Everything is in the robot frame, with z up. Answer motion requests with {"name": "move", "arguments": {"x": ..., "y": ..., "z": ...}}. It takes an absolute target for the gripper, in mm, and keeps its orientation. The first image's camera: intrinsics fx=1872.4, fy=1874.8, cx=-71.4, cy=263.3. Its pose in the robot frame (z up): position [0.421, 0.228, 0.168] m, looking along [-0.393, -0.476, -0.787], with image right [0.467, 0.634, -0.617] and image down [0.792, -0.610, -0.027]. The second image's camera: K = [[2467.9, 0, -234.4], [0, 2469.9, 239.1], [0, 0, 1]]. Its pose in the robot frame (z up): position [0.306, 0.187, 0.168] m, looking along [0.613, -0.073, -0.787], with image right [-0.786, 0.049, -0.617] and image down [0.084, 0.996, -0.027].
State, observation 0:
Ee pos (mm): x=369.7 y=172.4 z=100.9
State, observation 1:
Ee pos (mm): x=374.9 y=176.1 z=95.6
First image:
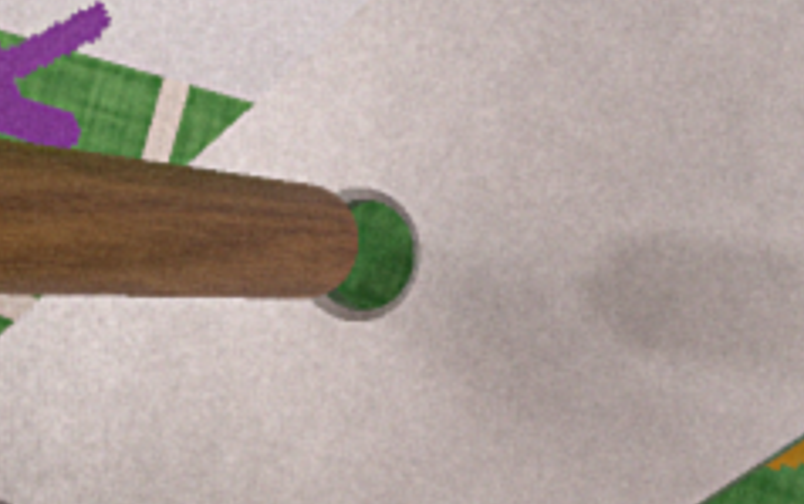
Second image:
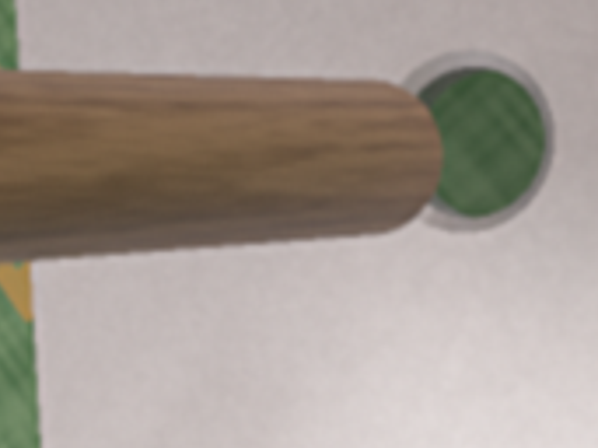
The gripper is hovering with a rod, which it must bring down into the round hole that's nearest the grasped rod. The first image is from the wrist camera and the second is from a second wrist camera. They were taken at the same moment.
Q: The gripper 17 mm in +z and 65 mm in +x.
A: {"name": "move", "arguments": {"x": 439.9, "y": 176.1, "z": 112.6}}
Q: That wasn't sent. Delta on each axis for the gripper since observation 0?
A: x=5.2 y=3.7 z=-5.3
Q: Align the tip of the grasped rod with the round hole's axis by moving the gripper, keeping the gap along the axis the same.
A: {"name": "move", "arguments": {"x": 374.4, "y": 174.3, "z": 95.6}}
